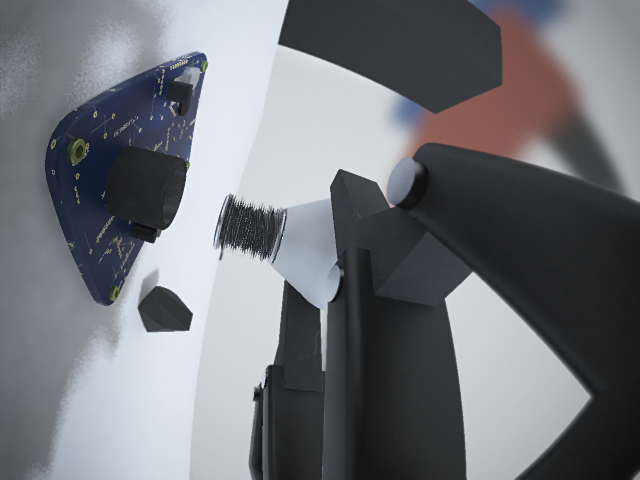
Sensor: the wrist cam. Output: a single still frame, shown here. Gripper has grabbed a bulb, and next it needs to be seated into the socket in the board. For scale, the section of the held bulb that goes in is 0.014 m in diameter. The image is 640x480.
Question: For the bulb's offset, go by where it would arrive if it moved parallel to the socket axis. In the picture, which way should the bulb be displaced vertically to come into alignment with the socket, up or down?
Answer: Up

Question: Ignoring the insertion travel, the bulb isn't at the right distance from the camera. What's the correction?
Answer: Move it farther from the camera.

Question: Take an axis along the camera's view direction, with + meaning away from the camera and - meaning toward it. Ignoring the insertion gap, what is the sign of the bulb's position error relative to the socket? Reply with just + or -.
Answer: -
